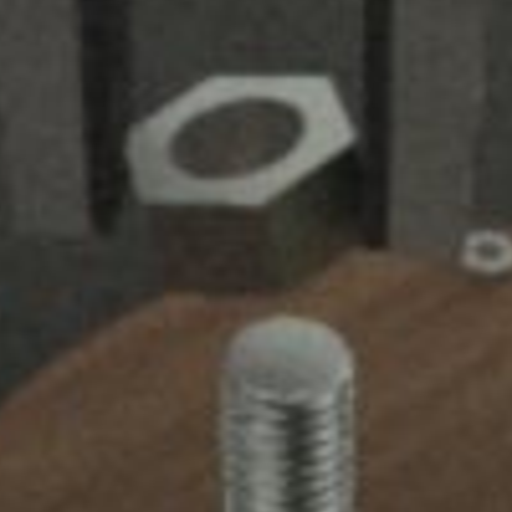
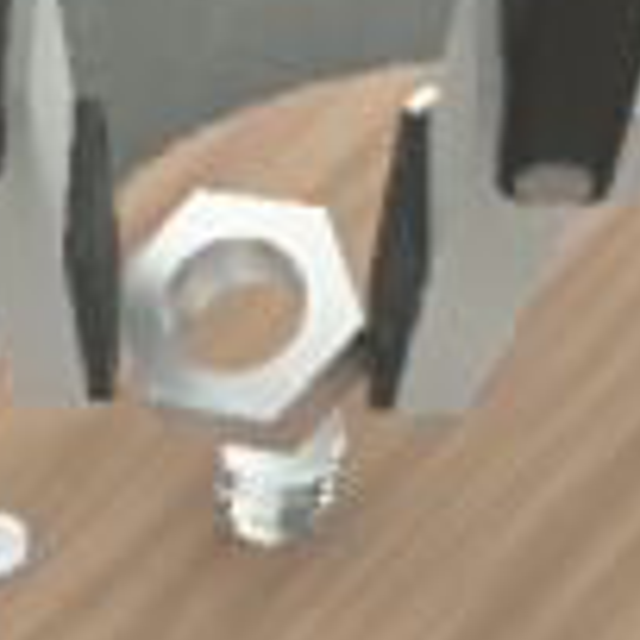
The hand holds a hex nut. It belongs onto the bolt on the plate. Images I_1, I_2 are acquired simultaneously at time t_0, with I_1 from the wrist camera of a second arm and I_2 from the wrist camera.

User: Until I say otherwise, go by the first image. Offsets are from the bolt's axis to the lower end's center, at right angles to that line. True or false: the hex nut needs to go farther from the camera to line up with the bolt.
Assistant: False

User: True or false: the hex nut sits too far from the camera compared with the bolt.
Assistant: True

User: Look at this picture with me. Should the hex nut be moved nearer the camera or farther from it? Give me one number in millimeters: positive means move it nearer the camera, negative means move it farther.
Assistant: +4.2 mm

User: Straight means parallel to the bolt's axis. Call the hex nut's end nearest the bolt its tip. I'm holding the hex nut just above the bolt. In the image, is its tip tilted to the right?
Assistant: Yes

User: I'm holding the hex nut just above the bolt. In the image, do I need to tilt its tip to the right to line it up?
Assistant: No

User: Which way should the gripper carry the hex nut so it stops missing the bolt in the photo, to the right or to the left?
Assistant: It should carry it to the right.
